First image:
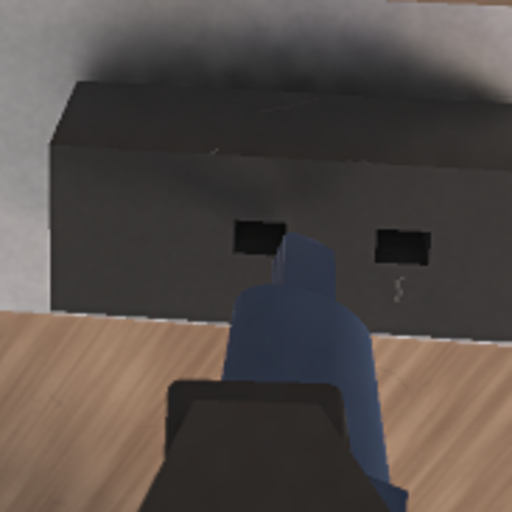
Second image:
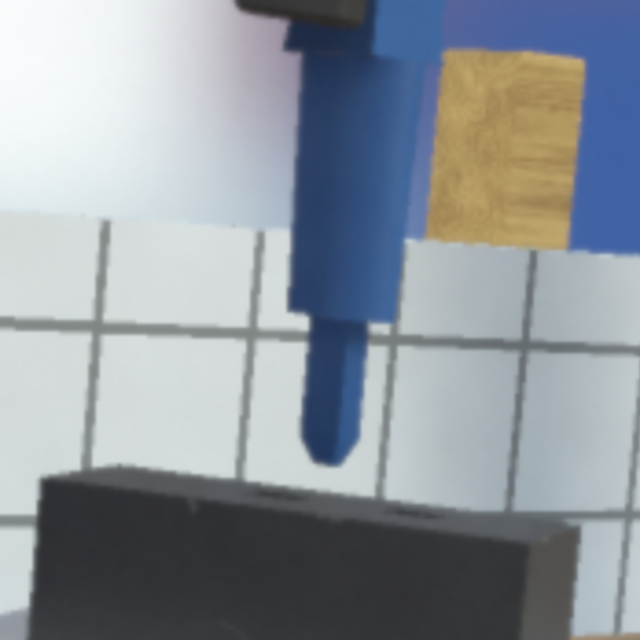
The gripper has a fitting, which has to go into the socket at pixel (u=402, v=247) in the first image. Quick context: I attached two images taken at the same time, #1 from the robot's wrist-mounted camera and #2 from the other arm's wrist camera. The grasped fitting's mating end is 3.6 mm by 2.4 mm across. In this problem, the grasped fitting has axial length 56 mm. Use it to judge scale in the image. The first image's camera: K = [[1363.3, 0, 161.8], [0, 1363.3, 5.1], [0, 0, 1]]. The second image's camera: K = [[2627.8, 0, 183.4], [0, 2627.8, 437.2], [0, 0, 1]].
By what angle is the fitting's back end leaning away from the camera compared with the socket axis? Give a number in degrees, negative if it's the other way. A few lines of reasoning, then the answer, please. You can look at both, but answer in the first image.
If it were straight, the fitting would be seen about 28° from end-on
It's seen about 29° from end-on
Its back end leans 29 - 28 = 1° farther from the camera, so its tip points closer to the camera
=> +1
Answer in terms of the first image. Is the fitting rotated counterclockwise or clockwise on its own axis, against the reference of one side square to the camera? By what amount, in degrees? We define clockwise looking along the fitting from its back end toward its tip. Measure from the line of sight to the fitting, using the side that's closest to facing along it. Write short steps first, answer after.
Across its tip, its midline runs from (292, 239) to (314, 247)
Square to the camera, that would run from (291, 242) to (315, 243)
So it's rolled about 21° clockwise
=> Clockwise, 21°
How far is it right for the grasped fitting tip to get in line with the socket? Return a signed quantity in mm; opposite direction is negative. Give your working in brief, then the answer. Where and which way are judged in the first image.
Tip at (303, 243), socket at (402, 247)
Gap along the axis ≈ 2.5 mm
Pushed straight in, it lands at (303, 226)
Its miss has a component of 97.6 px left
Scale that way ≈ 14.16 px/mm
Offset = 97.6 / 14.16 = 6.9 mm
=> +6.9
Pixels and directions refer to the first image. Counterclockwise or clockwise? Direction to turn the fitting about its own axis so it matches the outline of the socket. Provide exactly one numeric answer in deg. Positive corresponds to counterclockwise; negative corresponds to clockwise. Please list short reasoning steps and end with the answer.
Across its tip, its midline runs from (292, 239) to (314, 247)
Matched to the socket, that would run from (292, 242) to (315, 243)
So it's rolled about 19° clockwise
=> +19
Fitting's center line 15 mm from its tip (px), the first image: (302, 366)
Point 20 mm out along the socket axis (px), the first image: (424, 416)
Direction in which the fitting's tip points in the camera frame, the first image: [0.10, -0.32, 0.94]
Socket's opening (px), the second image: (412, 513)
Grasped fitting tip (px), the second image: (326, 465)
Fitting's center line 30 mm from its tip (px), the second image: (364, 39)
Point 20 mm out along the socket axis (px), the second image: (439, 226)
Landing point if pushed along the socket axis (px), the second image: (323, 499)
